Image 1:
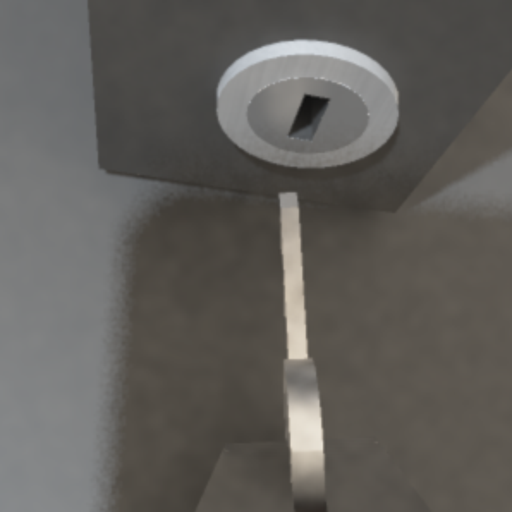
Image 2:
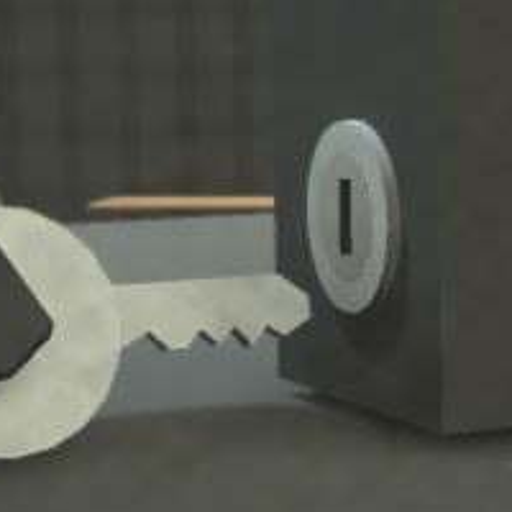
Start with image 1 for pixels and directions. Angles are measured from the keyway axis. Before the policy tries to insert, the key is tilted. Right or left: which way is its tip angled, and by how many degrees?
Left, 3 degrees

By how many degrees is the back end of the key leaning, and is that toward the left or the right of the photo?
3°, toward the right.

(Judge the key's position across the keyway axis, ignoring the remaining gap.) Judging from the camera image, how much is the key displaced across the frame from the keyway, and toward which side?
2.2 mm toward the left

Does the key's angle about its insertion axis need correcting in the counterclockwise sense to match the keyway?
No.

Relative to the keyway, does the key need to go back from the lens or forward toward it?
Forward toward the lens, 8.3 mm.
